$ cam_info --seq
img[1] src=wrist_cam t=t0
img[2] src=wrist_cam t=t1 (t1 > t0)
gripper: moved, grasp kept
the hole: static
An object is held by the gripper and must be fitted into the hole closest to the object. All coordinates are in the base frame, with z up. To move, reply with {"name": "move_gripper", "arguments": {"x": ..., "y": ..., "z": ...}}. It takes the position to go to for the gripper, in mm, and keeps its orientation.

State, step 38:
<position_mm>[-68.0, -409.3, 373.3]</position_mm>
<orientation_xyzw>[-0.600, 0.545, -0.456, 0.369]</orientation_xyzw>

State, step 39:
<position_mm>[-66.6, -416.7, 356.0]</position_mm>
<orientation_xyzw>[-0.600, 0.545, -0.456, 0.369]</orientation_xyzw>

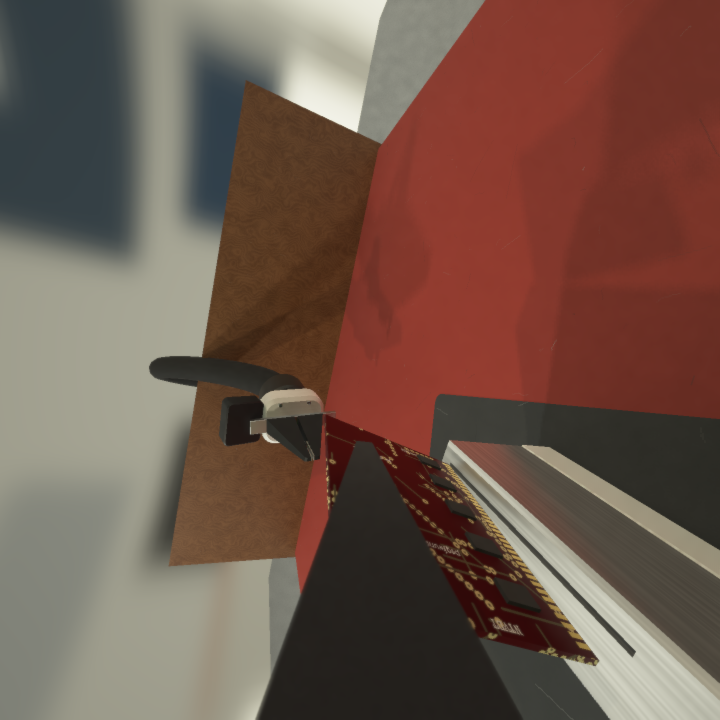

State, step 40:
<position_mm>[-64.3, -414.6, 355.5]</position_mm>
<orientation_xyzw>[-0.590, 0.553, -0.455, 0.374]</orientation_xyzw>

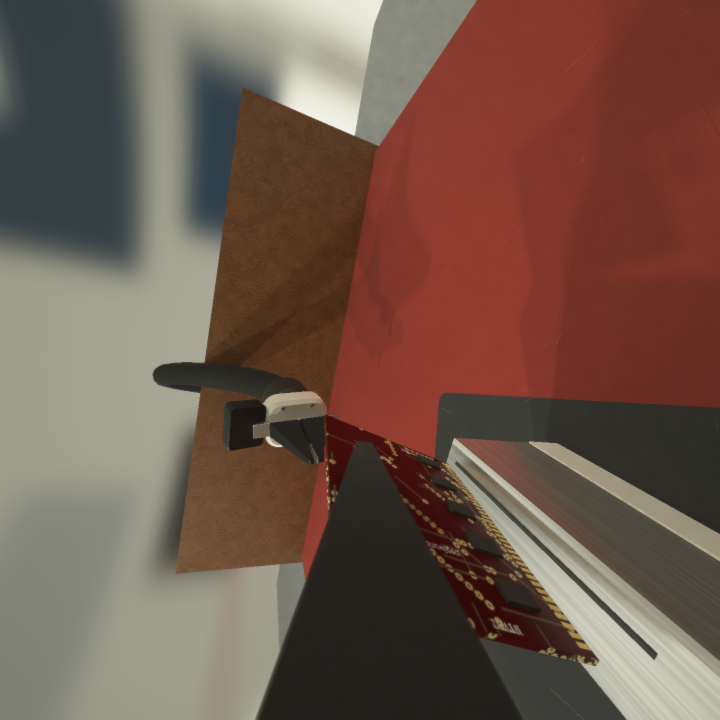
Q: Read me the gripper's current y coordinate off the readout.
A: -414.6 mm
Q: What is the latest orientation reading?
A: [-0.590, 0.553, -0.455, 0.374]
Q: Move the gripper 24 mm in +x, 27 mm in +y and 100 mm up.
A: {"name": "move_gripper", "arguments": {"x": -40.3, "y": -387.6, "z": 455.5}}
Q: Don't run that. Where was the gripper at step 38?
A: [-68.0, -409.3, 373.3]
